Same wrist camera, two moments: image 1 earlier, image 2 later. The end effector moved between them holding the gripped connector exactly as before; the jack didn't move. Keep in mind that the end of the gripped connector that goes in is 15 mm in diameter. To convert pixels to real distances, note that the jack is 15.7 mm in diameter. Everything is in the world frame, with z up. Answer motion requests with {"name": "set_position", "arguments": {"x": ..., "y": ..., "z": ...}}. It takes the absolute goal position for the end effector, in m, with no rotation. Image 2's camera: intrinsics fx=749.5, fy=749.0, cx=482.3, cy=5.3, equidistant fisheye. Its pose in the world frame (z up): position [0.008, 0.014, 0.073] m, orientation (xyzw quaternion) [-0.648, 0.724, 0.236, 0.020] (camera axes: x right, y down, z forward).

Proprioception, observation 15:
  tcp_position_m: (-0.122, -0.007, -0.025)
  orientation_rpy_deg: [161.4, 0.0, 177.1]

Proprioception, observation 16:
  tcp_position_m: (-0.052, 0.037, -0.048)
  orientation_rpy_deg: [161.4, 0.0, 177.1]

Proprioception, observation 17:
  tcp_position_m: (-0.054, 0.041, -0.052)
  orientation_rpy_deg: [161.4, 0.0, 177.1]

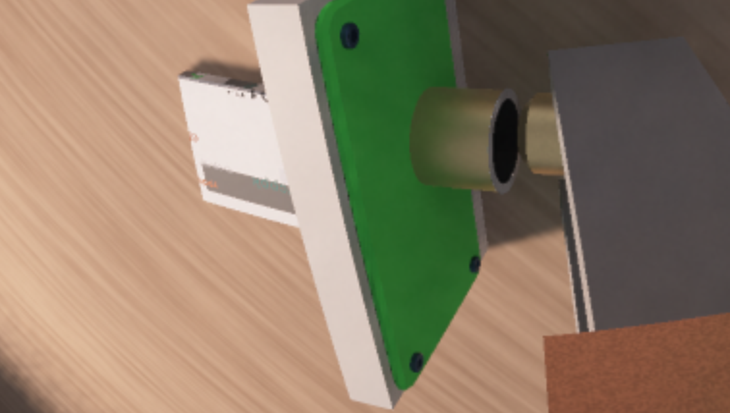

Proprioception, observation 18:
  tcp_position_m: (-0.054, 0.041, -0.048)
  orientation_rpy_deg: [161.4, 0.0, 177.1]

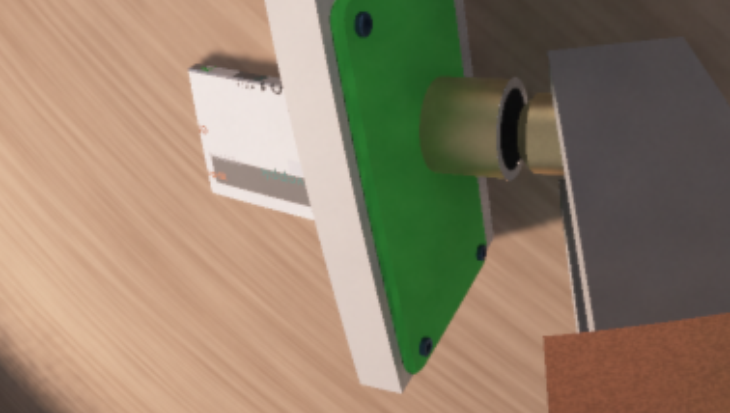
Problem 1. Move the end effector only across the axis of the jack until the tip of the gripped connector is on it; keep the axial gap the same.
{"name": "set_position", "arguments": {"x": -0.054, "y": 0.041, "z": -0.049}}
